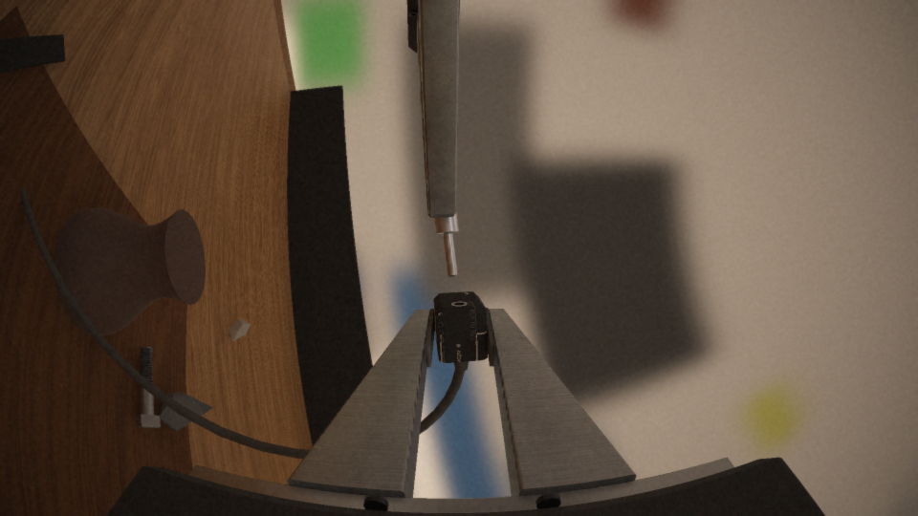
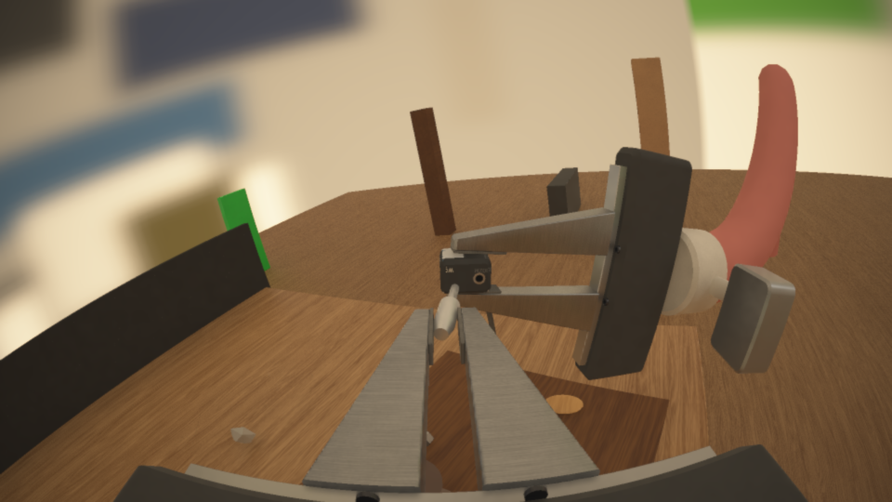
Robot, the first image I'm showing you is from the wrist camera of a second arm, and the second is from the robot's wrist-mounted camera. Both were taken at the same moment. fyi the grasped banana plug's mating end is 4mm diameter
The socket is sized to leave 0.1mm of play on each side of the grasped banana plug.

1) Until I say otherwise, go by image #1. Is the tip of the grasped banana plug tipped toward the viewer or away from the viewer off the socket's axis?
toward

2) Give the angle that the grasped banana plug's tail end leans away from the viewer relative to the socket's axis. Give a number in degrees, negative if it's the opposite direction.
10

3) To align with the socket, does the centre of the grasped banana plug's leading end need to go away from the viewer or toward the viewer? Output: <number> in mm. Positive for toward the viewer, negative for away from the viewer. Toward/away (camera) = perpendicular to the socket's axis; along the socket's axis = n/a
12.6

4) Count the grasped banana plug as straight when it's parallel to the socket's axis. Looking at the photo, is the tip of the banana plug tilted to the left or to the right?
To the right.

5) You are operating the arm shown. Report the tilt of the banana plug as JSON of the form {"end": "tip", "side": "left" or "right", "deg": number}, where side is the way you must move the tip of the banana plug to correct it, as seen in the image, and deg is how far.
{"end": "tip", "side": "left", "deg": 5}
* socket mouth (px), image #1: (459, 304)
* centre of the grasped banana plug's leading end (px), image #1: (452, 276)
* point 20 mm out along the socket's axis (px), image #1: (457, 251)
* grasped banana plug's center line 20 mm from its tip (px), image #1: (446, 227)
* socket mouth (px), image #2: (479, 278)
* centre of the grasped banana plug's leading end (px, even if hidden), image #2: (455, 287)
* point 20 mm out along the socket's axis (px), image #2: (483, 294)
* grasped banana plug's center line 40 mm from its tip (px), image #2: (441, 332)
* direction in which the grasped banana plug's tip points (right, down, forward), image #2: [0.16, -0.37, 0.92]
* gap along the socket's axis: 8.1 mm
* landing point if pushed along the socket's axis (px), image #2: (454, 281)
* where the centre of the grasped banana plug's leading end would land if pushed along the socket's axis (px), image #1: (453, 295)

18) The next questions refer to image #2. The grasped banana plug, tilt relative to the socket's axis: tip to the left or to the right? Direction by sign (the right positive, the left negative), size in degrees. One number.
11

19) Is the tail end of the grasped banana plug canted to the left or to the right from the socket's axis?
left
